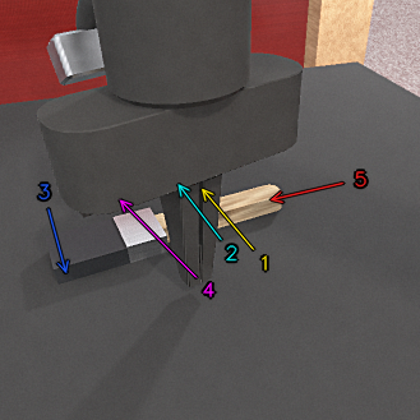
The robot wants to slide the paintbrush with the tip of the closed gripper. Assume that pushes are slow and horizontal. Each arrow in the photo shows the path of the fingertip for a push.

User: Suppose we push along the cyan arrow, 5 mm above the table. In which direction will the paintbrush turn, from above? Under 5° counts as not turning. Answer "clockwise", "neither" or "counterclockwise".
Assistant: counterclockwise
